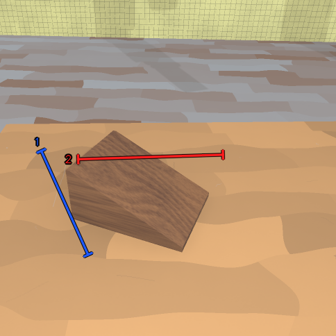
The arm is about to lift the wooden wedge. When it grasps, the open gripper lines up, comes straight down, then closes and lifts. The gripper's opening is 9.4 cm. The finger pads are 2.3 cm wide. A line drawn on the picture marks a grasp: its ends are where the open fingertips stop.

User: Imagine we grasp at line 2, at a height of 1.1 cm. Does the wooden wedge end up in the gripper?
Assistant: No
